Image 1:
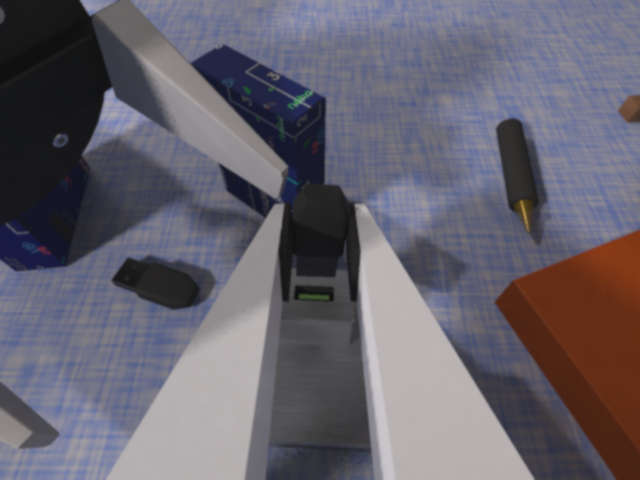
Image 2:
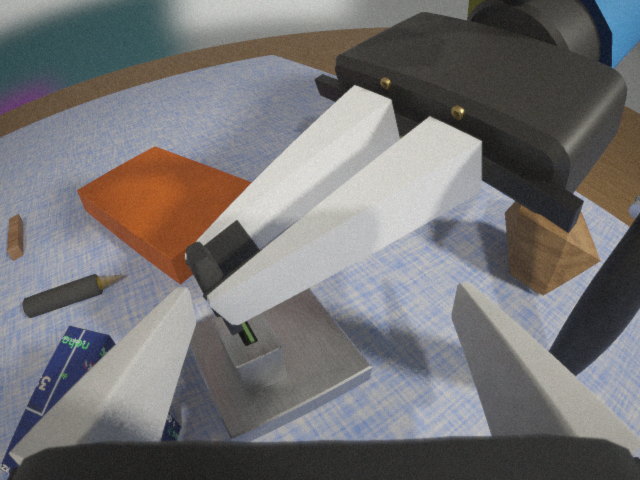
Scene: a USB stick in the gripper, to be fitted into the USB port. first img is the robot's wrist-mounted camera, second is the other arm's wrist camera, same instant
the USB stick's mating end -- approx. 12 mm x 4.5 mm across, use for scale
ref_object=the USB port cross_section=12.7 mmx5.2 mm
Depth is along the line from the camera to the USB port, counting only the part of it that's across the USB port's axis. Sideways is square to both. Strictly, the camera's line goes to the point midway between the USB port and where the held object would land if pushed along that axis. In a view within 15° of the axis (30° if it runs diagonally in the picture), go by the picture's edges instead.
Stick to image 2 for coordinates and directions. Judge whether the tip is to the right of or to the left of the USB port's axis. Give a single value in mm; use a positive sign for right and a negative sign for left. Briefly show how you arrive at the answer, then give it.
Tip at (231, 321), USB port at (245, 331)
Gap along the axis ≈ 7.7 mm
Pushed straight in, it lands at (235, 334)
Its miss has a component of 10.1 px left
Scale that way ≈ 2.7 px/mm
Offset = 10.1 / 2.7 = 3.7 mm
Final answer: -3.7
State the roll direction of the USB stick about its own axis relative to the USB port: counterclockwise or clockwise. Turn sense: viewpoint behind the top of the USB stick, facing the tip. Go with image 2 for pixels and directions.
Counterclockwise
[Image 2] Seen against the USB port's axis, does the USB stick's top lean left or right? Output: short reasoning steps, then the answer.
Tip at (231, 321)
30 mm back along its center line: (201, 261)
If it were straight, that would be at (213, 259)
The difference has a component of 12.4 px left
At about 3.36 px/mm, that's 12.4 / 3.36 = 3.7 mm
Its top leans asin(3.7 / 30) = 7° that way, so its tip points right
Final answer: Left
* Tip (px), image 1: (315, 271)
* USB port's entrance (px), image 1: (314, 293)
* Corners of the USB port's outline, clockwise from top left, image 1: (294, 285), (334, 286), (333, 301), (293, 299)
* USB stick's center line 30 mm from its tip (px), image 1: (321, 202)
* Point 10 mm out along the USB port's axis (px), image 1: (313, 278)
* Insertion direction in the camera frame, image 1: [0.00, 0.55, 0.84]
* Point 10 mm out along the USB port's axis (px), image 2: (240, 314)
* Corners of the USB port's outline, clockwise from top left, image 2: (232, 321), (244, 316), (258, 341), (245, 346)
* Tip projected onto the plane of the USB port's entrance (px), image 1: (316, 282)
